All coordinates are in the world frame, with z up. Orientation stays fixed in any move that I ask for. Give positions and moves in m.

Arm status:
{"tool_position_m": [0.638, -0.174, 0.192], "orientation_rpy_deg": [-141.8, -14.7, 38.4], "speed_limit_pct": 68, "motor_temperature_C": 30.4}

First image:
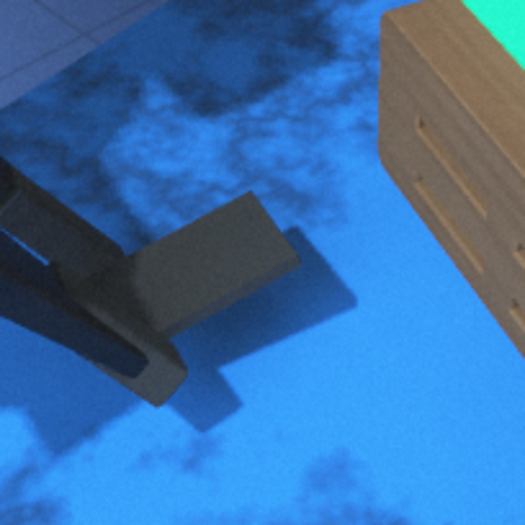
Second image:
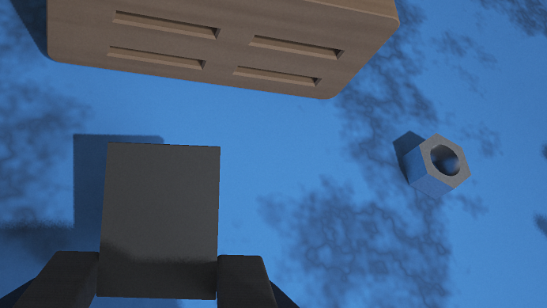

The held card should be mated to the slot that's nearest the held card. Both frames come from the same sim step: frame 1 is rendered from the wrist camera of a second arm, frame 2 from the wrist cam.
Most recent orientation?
[-141.8, -14.7, 38.4]

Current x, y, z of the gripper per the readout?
[0.638, -0.174, 0.192]
